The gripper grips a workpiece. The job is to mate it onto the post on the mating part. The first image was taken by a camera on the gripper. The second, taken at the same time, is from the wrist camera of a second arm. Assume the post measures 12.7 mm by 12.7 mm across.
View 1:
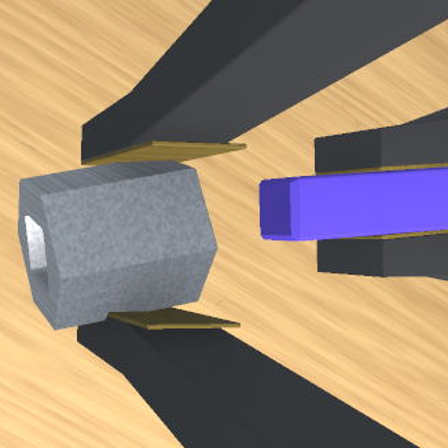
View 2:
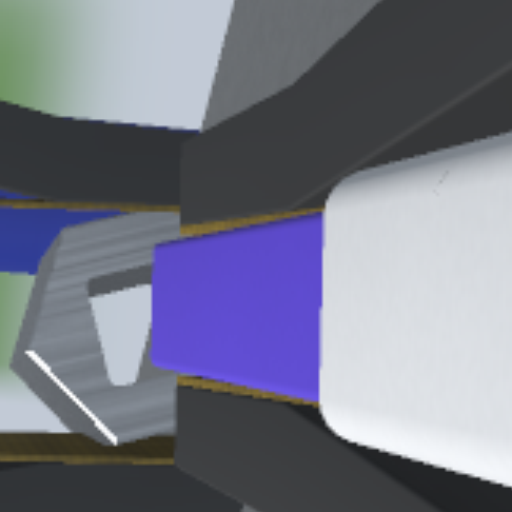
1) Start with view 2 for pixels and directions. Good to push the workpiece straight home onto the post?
Not yet. Swing the workpiece's rear end 6° toward the top of the picture, pivoting on its leading end. Twist it 14° anticlockwise, as seen from its rear end. Shift the workpiece 2 mm to the right and 2 mm toward the top of the picture. Then slide it straight on.
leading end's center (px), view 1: [178, 226]
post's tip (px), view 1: [274, 209]
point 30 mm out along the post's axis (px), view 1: [134, 220]
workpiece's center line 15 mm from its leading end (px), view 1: [106, 240]
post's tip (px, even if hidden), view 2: [211, 305]
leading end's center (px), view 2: [152, 320]
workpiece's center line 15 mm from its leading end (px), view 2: [133, 331]
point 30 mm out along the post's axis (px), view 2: [155, 305]
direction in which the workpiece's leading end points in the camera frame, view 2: [-0.01, -0.05, -1.00]
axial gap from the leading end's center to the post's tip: 22 mm
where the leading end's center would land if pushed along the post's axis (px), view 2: [193, 323]
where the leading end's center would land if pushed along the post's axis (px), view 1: [280, 218]

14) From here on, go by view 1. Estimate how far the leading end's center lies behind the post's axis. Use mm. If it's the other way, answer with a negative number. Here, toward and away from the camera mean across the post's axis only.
-2

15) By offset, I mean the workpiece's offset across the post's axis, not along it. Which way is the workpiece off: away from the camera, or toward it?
toward
